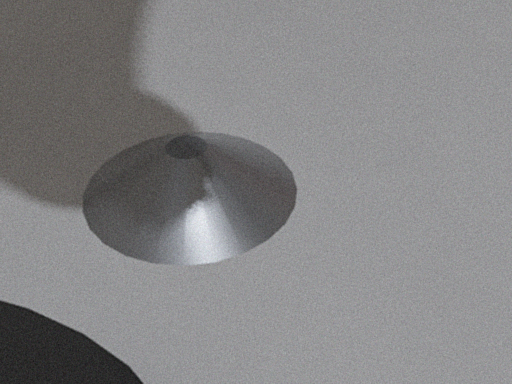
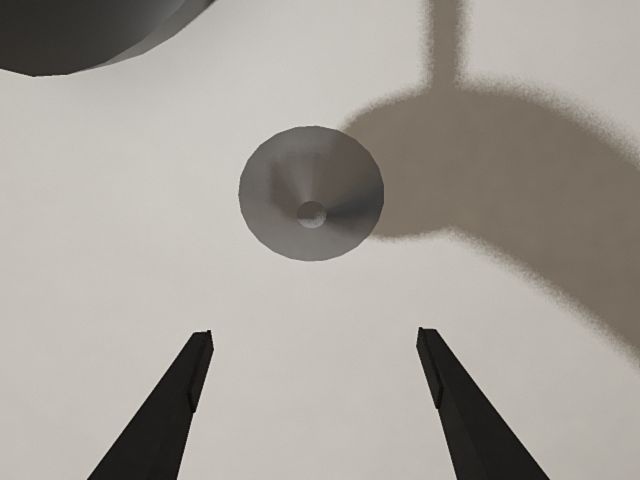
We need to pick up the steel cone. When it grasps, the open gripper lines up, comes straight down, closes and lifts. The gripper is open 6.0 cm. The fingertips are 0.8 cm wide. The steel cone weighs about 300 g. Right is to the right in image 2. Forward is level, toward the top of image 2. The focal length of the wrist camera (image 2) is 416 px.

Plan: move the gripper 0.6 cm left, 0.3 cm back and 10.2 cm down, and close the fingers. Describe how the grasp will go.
It slips out of the fingers as they lift.

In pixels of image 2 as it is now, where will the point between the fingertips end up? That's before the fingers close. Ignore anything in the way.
(301, 208)

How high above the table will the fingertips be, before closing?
1.1 cm
